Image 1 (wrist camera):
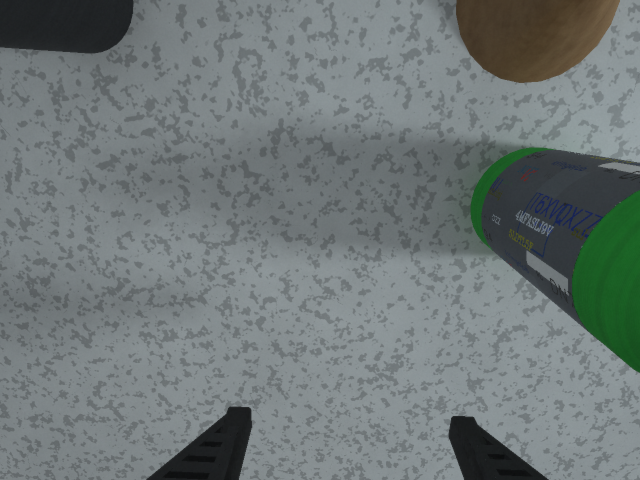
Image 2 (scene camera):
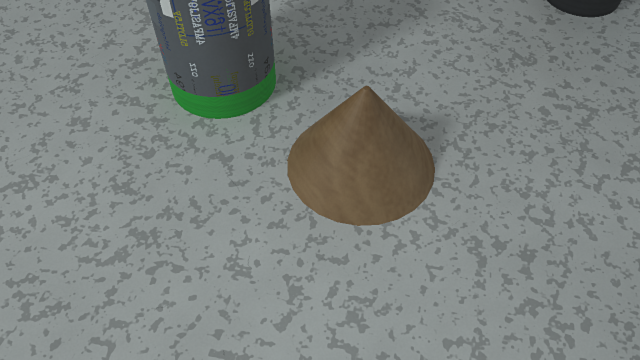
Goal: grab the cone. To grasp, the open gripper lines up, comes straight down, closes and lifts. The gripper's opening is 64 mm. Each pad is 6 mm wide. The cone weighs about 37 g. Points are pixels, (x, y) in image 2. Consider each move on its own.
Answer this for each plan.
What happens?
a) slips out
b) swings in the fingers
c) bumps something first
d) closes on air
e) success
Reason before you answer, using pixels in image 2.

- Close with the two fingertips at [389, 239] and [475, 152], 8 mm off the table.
Way in: clear.
Between the pads: nothing. They close 7 mm to the side of it.
Answer: d

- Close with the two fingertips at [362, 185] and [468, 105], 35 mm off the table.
Way in: clear.
Between the pads: nothing. They close 14 mm to the side of it.
Answer: d
